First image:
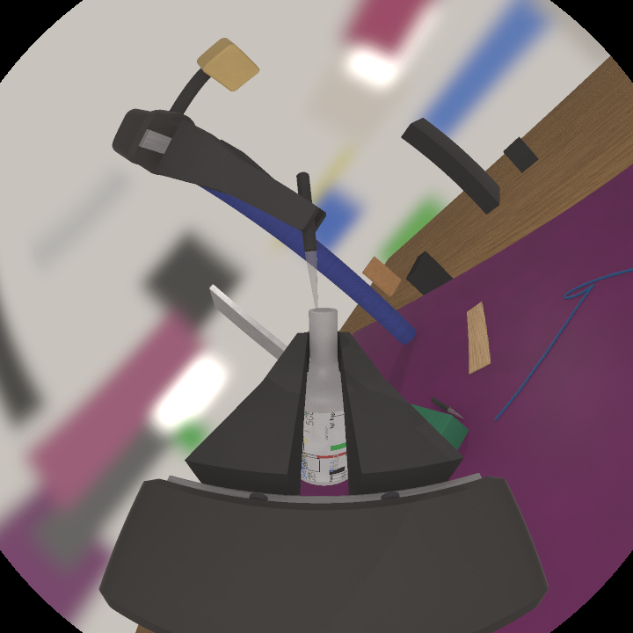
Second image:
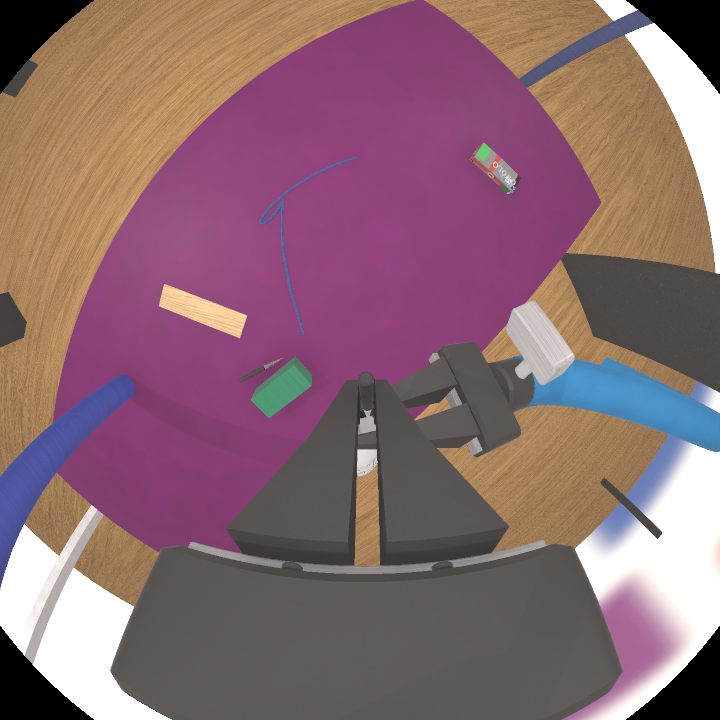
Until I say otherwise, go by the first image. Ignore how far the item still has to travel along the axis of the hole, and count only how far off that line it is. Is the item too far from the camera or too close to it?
Too close to the camera, by 14.2 mm.
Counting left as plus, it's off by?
3.5 mm
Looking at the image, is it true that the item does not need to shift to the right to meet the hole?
No
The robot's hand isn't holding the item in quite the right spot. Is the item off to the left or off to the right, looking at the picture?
It's off to the left.
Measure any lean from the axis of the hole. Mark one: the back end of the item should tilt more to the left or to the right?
right
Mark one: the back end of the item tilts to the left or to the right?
left
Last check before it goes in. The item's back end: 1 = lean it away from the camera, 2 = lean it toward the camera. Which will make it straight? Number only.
2
